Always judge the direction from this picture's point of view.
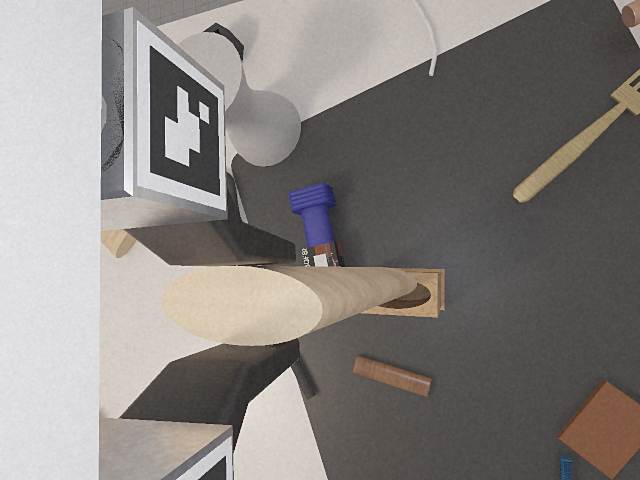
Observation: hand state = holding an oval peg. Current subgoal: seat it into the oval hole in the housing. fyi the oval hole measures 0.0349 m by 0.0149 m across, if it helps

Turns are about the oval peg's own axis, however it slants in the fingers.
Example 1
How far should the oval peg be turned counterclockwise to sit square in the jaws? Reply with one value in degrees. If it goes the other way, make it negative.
4
